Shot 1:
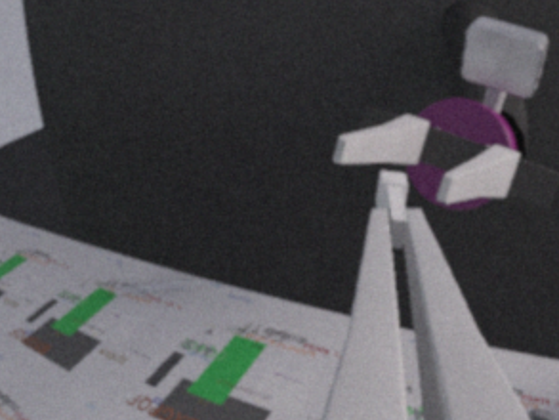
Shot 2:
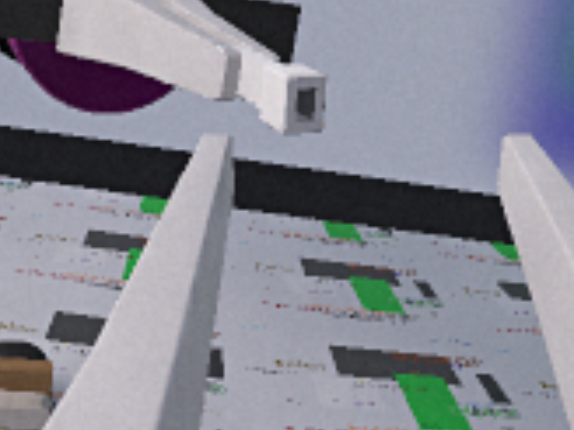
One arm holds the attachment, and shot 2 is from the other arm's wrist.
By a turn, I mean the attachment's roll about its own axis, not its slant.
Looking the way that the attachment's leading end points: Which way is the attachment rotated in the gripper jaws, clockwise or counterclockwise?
Clockwise
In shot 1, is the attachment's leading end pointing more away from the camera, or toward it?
Away
